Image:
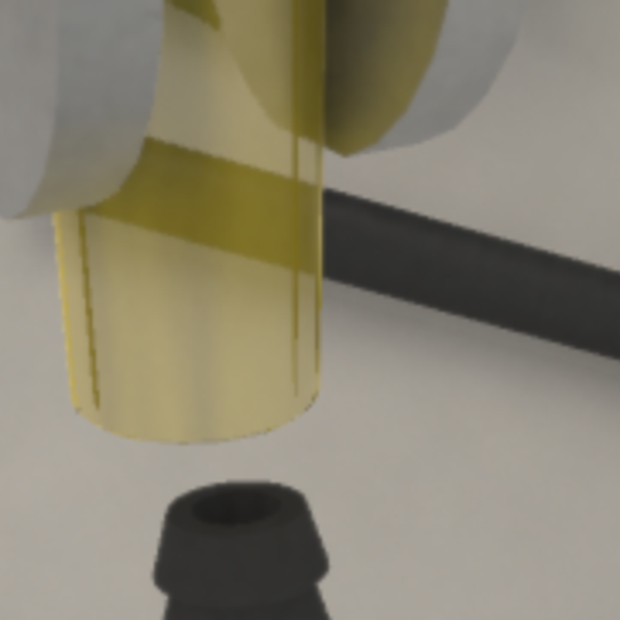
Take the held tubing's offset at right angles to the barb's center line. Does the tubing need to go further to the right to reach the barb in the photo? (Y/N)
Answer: Y
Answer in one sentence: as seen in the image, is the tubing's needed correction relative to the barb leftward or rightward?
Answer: Its needed correction is rightward.
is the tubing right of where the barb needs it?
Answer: no
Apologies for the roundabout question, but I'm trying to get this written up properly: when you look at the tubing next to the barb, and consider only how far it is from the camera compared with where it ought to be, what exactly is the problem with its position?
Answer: It's too close to the camera
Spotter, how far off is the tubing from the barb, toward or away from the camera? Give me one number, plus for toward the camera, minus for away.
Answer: +2.0 mm
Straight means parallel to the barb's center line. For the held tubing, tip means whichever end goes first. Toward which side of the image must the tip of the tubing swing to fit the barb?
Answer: Right
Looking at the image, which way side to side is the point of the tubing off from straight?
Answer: Left
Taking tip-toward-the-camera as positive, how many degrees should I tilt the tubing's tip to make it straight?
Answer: 5 degrees
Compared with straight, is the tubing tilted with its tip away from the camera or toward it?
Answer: It's tilted with its tip away from the camera.
